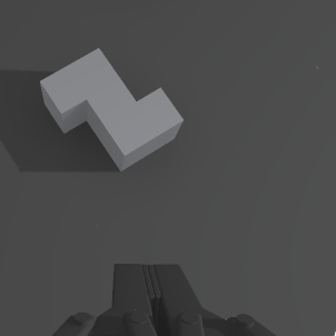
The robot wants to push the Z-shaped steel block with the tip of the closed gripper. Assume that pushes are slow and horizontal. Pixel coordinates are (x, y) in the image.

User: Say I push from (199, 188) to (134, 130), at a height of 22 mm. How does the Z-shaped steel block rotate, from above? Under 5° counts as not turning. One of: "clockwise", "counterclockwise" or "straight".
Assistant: straight
